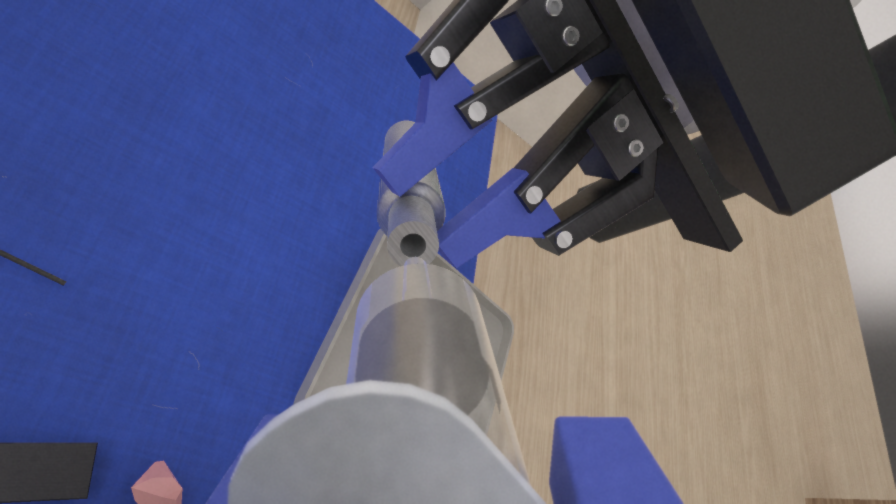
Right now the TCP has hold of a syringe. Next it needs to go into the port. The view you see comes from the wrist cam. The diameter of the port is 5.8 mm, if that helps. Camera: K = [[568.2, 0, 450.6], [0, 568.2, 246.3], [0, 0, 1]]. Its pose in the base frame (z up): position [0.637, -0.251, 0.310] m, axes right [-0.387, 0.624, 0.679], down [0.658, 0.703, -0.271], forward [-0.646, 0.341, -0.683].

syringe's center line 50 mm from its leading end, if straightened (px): [427, 449]
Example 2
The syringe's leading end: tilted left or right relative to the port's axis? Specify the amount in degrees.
0 deg
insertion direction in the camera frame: [-0.08, -0.37, 0.92]
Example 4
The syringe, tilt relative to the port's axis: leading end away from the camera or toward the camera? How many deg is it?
away, 1 deg
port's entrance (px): [413, 245]
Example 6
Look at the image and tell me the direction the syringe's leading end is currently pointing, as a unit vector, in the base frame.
[-0.81, 0.01, -0.59]
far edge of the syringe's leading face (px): [416, 277]
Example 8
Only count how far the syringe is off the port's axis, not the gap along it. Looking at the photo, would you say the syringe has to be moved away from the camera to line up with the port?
Yes
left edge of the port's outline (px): [400, 246]
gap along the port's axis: 18.2 mm
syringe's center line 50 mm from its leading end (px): [427, 446]
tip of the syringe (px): [415, 267]
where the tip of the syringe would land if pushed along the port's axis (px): [413, 234]
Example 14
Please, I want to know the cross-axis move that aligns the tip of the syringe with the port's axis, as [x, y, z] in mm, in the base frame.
[1.1, 2.1, -1.5]
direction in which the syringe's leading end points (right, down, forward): [-0.08, -0.36, 0.93]
